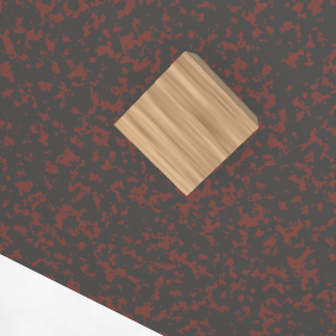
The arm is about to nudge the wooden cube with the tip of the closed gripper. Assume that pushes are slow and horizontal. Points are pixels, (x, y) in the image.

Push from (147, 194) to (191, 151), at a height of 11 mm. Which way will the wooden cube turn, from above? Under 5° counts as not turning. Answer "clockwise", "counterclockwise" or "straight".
counterclockwise
